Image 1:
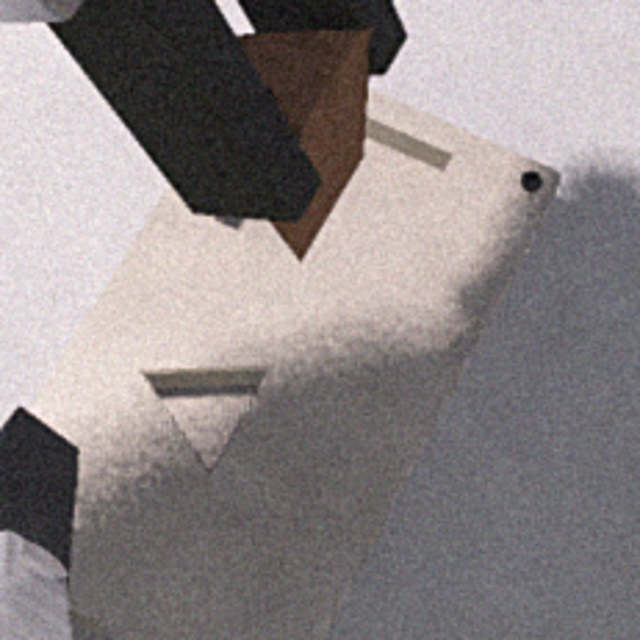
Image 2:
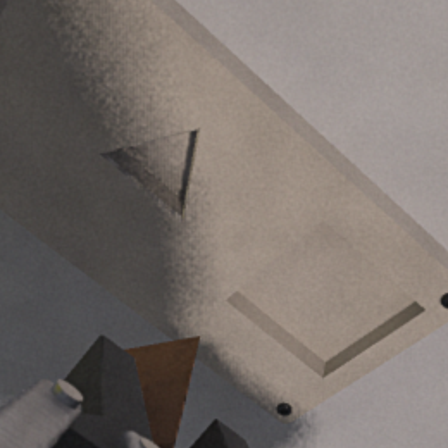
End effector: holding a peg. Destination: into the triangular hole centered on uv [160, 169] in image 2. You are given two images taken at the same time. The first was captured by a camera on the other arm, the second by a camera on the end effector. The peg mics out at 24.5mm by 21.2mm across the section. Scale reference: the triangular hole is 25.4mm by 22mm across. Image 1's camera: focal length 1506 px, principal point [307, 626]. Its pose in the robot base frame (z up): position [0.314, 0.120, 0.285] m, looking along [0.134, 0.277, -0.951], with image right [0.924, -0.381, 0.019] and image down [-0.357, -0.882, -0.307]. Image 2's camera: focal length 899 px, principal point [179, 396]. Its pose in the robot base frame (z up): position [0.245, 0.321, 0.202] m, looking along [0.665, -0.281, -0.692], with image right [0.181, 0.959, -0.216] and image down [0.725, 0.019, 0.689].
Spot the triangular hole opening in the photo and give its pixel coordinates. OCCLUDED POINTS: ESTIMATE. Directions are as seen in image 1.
[207, 402]
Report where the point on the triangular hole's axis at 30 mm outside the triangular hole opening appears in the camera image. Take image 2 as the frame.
[130, 236]
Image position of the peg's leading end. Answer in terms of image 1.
[296, 197]
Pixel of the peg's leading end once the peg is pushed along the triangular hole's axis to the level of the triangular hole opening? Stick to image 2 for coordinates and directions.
[204, 241]
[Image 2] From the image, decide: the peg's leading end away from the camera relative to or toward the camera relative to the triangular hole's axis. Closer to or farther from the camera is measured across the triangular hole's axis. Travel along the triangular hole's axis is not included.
Away
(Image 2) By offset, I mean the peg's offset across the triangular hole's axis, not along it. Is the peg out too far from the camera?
Yes
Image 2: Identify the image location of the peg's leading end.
[161, 365]
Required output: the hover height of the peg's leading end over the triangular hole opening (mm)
49.1 mm
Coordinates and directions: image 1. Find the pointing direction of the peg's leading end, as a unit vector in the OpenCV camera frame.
[-0.01, 0.34, 0.94]
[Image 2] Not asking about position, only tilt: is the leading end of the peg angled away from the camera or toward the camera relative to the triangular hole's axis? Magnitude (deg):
Away, 1 deg
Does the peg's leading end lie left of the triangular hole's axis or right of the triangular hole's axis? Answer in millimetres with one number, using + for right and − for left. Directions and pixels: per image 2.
17.3
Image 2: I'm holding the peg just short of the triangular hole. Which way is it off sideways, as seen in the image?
Right.
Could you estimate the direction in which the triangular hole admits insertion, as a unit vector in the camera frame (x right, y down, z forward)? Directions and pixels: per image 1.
[-0.02, 0.31, 0.95]
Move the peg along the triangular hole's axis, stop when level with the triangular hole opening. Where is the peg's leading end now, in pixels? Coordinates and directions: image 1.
[293, 335]
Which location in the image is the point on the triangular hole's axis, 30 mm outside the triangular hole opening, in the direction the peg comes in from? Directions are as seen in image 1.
[200, 329]
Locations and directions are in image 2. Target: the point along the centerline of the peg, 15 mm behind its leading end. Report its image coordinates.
[148, 411]
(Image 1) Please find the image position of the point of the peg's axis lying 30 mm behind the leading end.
[297, 80]
